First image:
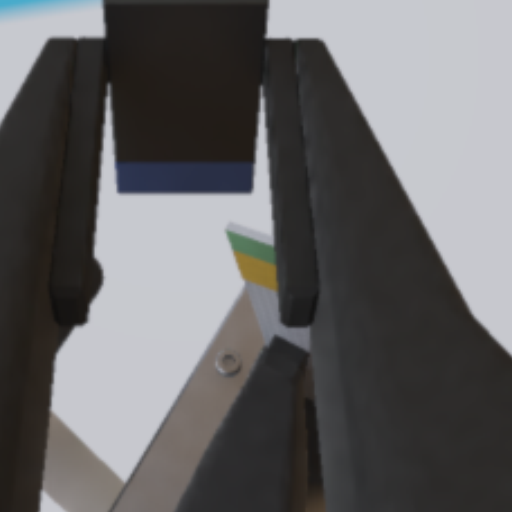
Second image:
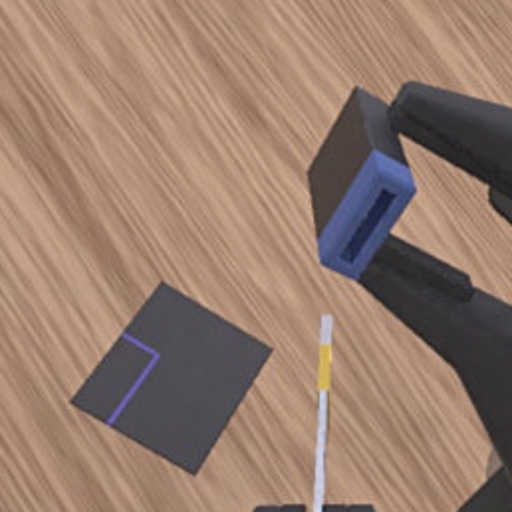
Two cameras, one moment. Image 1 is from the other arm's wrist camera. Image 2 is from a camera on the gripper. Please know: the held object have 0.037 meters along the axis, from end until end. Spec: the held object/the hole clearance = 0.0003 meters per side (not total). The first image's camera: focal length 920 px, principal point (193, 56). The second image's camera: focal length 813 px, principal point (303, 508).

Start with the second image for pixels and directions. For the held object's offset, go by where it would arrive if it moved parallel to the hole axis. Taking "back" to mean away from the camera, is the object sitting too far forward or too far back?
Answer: too far back
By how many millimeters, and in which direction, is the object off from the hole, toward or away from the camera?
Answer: 5.4 mm away from the camera
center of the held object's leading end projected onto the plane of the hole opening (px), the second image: (318, 282)
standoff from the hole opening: 12.4 mm
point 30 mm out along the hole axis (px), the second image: (406, 399)
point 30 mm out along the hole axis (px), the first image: (184, 334)
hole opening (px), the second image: (367, 229)
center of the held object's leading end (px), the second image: (326, 344)
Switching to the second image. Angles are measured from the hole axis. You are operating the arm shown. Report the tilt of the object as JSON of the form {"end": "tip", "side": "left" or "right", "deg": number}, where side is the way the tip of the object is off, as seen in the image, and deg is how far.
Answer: {"end": "tip", "side": "right", "deg": 8.6}
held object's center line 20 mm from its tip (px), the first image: (290, 331)
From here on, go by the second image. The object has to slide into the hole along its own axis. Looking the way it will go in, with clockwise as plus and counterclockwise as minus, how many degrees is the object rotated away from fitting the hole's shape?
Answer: -30.1°
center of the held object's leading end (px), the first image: (262, 237)
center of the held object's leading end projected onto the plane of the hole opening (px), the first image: (270, 162)
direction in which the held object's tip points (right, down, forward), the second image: [0.05, -0.86, 0.51]
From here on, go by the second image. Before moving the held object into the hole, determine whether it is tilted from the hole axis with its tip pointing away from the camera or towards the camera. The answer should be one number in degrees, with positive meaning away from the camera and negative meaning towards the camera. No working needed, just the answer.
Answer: -10.5
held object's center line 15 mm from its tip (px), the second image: (321, 458)
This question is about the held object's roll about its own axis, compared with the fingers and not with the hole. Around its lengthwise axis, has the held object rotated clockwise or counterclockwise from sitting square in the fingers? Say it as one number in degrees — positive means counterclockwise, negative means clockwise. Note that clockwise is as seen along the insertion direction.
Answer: -0.1
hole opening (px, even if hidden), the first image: (184, 175)
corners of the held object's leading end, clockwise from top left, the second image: (321, 315), (332, 315), (331, 371), (321, 371)
